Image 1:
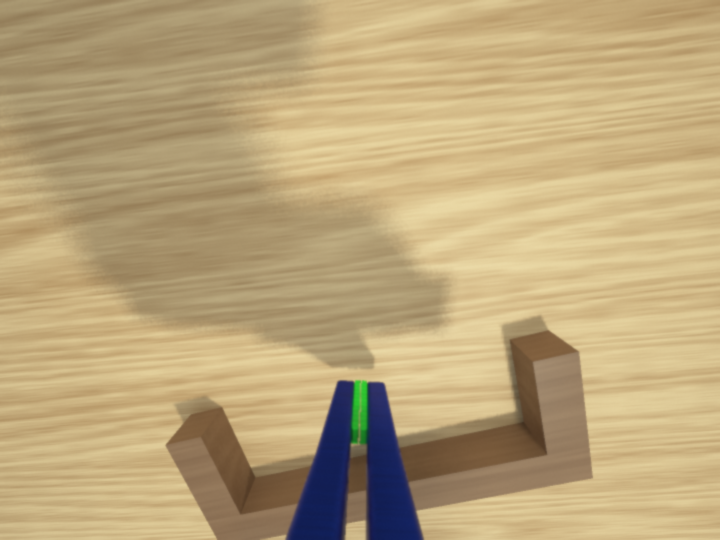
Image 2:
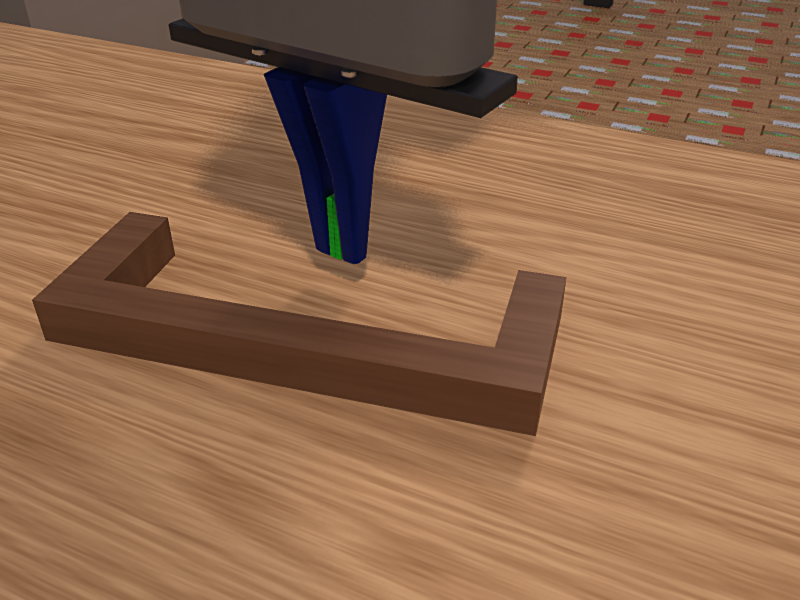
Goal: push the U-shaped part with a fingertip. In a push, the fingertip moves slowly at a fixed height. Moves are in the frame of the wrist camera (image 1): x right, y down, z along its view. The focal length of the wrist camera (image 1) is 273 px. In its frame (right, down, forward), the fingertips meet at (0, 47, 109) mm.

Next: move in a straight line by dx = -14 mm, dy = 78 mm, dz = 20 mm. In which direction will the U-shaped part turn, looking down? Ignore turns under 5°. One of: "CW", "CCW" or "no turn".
CCW

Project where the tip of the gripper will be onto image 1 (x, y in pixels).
(331, 533)

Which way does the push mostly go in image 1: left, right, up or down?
down

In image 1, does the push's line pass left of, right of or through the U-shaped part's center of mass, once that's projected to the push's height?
Left of it

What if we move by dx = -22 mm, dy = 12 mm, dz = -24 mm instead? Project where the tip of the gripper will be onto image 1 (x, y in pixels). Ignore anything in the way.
(289, 456)
